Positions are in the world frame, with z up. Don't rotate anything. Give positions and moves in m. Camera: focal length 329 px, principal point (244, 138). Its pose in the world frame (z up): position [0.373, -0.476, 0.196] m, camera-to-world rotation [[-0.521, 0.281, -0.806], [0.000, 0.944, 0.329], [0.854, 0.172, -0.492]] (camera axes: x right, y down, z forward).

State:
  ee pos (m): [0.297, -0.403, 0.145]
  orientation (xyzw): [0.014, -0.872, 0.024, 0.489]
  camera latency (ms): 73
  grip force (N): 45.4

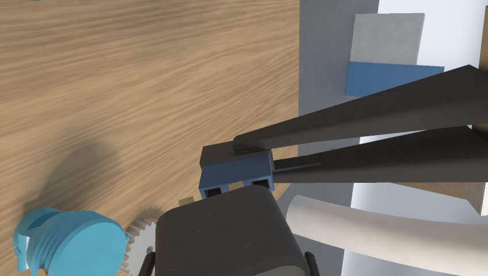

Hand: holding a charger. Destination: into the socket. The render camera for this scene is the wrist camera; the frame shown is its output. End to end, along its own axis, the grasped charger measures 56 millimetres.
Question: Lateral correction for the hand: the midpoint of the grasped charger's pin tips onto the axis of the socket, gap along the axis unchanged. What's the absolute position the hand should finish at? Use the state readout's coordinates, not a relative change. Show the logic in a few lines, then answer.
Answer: Now at [0.297, -0.403, 0.145]
Move by [-0.006, 0.002, 0.009]
x: 0.297 - 0.006 = 0.291
y: -0.403 + 0.002 = -0.401
z: 0.145 + 0.009 = 0.154
Final answer: [0.291, -0.401, 0.154]
